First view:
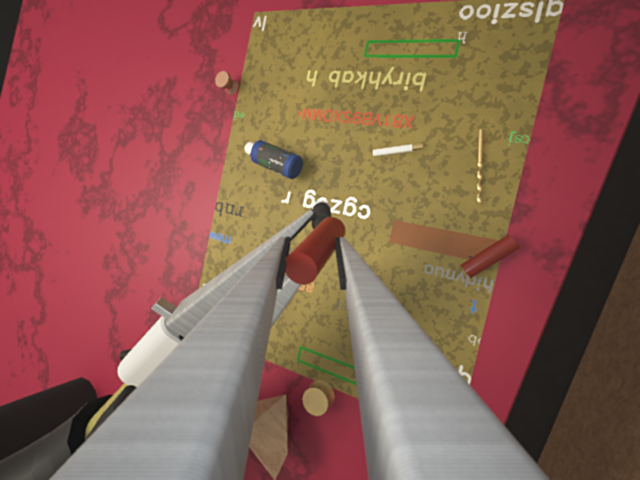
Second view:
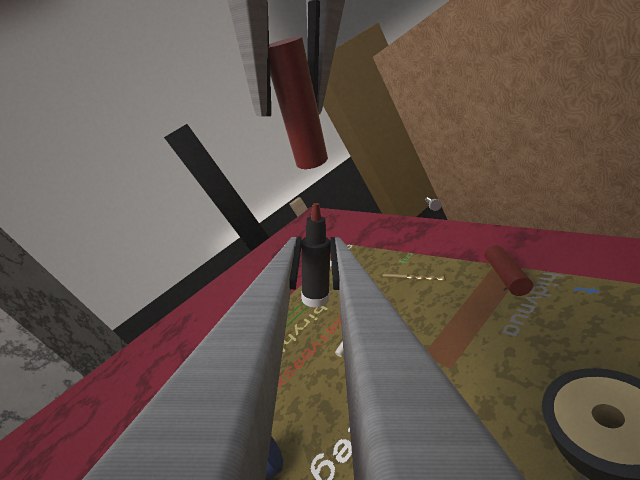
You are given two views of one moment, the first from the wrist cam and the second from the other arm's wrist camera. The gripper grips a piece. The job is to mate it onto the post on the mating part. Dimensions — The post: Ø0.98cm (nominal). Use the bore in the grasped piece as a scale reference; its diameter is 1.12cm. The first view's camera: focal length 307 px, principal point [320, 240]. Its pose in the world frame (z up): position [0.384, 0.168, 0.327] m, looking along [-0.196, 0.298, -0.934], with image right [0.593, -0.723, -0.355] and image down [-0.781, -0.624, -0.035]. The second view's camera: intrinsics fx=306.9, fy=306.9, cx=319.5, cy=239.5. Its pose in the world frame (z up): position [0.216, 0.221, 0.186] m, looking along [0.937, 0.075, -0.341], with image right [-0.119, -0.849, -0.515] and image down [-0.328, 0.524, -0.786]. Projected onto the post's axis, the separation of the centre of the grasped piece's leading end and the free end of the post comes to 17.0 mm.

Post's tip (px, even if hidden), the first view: [322, 233]
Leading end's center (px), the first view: [332, 229]
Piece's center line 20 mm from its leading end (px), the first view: [321, 243]
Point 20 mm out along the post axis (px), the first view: [323, 246]
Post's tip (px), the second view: [316, 204]
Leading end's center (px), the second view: [312, 161]
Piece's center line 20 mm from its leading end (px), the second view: [301, 117]
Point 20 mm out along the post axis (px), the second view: [316, 158]
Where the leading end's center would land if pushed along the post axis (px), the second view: [312, 197]
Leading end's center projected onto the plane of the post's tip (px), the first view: [331, 220]
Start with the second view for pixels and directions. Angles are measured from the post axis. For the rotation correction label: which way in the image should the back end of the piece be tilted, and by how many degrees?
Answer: Right, 13°
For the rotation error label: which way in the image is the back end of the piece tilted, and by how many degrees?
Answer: Left, 13°
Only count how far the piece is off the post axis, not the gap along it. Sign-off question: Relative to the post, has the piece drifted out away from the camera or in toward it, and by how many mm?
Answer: Out away from the camera, 9.8 mm
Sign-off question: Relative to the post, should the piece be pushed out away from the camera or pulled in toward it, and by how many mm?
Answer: In toward the camera, 9.8 mm
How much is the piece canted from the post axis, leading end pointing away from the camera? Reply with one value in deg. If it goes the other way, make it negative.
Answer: +14
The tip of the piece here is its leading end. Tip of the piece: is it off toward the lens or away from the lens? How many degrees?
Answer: Away from the lens, 14°
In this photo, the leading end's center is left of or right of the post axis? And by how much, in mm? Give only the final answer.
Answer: Left, 1.9 mm
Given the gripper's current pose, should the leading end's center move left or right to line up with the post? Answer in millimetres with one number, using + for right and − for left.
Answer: +1.9
